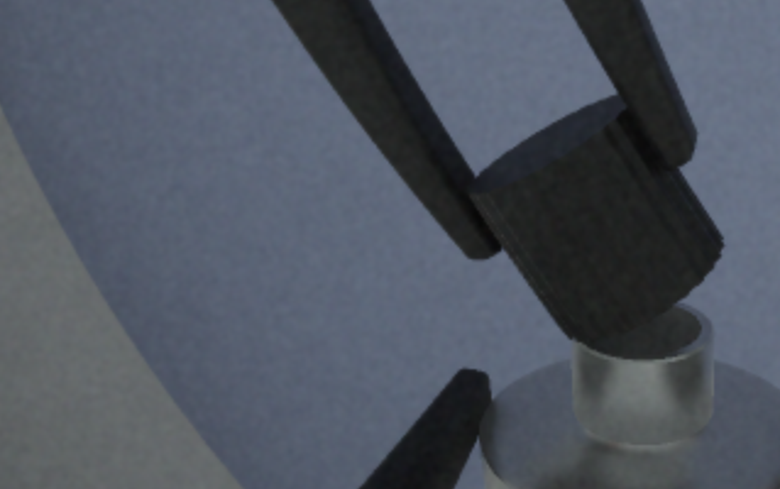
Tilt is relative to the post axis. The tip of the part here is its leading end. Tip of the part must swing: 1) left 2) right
1

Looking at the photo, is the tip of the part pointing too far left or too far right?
It's pointing too far right.
